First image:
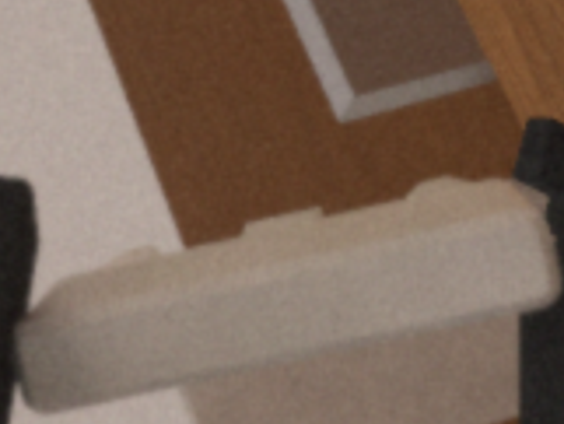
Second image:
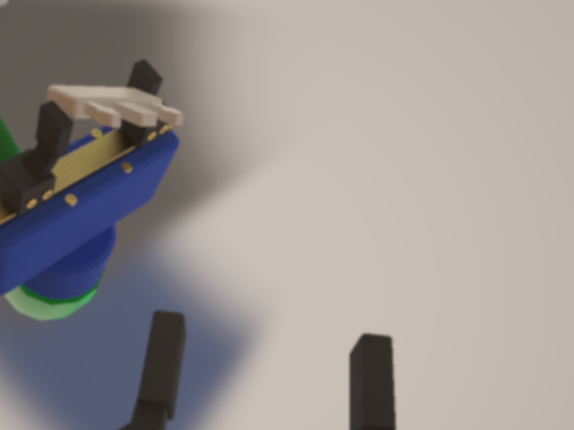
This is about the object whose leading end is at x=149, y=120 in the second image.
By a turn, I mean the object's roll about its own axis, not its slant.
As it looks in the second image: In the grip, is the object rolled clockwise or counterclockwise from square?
clockwise

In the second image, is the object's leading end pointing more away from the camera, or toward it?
toward

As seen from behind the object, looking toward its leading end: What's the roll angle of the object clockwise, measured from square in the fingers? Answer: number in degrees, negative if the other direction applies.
-20.2

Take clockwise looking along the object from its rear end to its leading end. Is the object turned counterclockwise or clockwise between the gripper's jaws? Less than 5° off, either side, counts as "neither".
counterclockwise

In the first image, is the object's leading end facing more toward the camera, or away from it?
away
